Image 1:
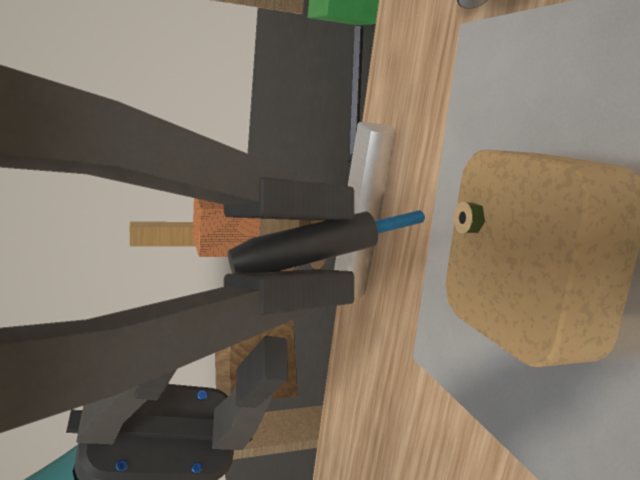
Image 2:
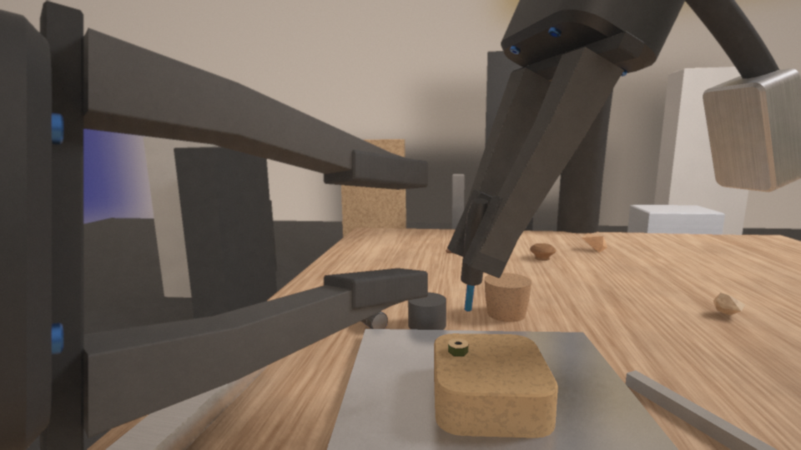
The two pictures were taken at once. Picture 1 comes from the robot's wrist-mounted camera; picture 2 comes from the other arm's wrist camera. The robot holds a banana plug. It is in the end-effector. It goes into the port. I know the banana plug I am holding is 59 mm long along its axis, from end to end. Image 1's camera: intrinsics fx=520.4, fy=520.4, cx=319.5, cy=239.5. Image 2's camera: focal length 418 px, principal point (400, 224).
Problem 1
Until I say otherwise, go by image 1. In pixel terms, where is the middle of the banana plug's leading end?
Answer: (422, 216)
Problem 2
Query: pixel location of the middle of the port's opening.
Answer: (462, 217)
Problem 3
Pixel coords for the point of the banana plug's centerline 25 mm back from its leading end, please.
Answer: (347, 234)
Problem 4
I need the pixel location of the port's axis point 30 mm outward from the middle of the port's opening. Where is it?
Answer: (378, 216)
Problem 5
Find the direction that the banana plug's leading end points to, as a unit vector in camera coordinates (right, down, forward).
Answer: [0.92, -0.23, 0.32]
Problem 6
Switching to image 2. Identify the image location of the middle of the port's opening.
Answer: (458, 343)
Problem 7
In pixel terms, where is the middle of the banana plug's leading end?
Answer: (467, 310)
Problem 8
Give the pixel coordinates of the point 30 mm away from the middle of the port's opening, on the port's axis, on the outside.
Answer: (459, 287)
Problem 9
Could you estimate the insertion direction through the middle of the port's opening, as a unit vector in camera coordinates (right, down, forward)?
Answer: [0.01, 0.98, 0.20]
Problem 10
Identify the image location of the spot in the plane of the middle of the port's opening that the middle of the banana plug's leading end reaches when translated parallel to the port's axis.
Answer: (467, 342)
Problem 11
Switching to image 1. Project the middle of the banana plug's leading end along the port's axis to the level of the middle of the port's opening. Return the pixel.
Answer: (471, 216)
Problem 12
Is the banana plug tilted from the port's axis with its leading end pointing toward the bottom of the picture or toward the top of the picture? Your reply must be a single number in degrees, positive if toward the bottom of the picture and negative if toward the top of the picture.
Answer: -13
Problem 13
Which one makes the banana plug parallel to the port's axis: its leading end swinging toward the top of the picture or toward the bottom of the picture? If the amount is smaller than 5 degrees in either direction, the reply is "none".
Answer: down
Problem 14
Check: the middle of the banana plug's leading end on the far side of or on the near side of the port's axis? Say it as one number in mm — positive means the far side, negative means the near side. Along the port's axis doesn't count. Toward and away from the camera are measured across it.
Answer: -4.9
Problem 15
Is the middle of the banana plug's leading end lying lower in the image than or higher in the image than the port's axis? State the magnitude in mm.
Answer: higher, 0.3 mm
